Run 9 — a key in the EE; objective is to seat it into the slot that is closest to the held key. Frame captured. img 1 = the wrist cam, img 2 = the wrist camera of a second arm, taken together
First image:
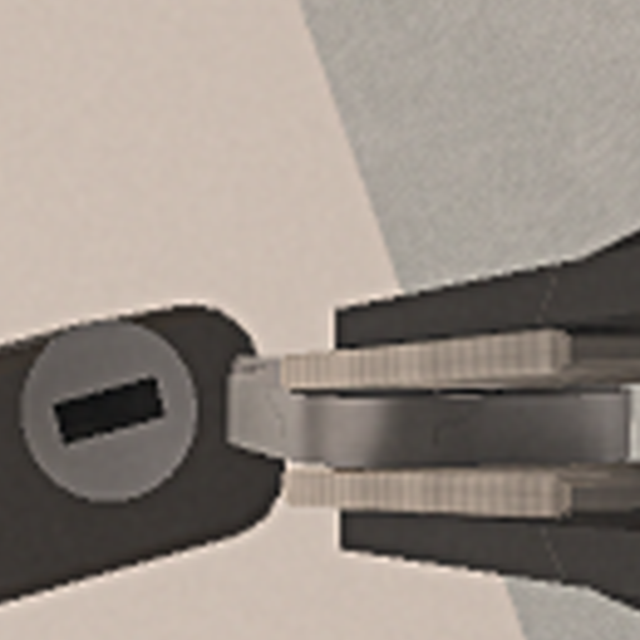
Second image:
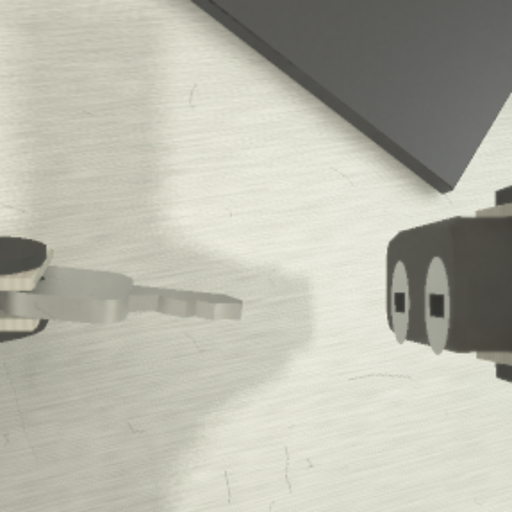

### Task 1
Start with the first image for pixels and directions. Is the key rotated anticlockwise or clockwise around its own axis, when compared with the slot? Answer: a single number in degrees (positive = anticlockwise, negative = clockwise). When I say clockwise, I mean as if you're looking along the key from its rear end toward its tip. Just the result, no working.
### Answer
-13.8

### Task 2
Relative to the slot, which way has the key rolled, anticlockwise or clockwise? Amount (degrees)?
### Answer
13.8 degrees clockwise

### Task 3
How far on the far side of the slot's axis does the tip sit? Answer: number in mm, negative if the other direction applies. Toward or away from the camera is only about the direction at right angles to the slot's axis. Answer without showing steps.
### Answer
2.8

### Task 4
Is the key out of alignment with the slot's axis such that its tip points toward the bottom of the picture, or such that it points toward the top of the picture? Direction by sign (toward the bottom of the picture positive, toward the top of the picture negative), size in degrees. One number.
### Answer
-6.1

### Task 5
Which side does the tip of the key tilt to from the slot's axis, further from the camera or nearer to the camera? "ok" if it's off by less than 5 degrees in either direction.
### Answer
ok
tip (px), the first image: (253, 377)
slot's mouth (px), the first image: (109, 410)
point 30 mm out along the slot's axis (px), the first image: (231, 403)
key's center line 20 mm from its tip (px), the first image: (368, 403)
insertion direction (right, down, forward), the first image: [-0.16, -0.01, 0.99]
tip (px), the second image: (241, 310)
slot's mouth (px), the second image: (400, 302)
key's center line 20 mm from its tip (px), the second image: (119, 297)
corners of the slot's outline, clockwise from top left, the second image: (394, 292), (405, 292), (405, 313), (395, 311)
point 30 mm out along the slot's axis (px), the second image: (219, 304)
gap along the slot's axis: 26.2 mm
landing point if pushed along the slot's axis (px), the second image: (396, 308)
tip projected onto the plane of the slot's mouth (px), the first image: (143, 386)
